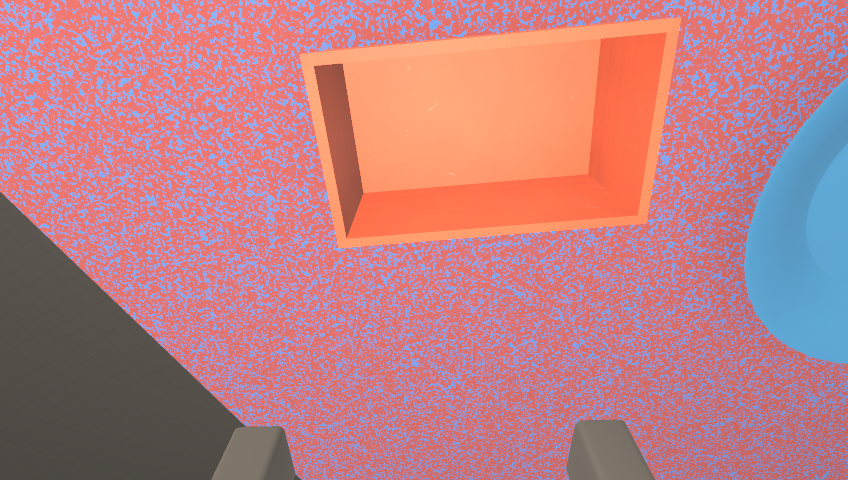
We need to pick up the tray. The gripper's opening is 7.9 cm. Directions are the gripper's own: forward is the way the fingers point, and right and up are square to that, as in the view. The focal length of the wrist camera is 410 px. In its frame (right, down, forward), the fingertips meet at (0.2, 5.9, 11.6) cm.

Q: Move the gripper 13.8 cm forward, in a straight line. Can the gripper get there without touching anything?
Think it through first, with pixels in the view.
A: Path of the gripper's tip: (430, 447) to (425, 235)
Height above the table: 12.8 cm to -1.0 cm
After 12.9 cm, a finger hits the table at (499, 225).
Answer: No.
